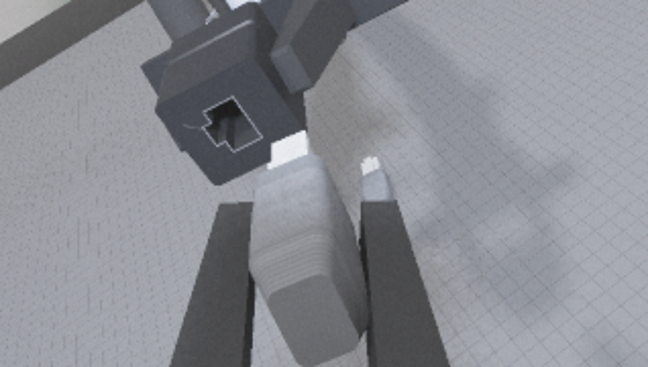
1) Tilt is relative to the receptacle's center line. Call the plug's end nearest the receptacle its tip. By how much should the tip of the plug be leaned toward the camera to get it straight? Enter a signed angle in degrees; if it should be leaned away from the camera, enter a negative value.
11.3°

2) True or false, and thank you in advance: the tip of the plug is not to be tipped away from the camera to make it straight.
True

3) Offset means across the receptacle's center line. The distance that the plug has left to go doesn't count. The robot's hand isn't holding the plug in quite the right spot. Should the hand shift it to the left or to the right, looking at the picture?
It should shift it to the left.

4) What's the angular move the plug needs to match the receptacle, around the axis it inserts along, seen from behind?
6.6 degrees counterclockwise

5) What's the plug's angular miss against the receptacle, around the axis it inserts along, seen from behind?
6.6 degrees clockwise

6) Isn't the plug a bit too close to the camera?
Yes

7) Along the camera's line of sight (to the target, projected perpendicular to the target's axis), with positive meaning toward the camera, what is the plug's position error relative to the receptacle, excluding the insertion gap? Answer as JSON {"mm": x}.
{"mm": 7.8}
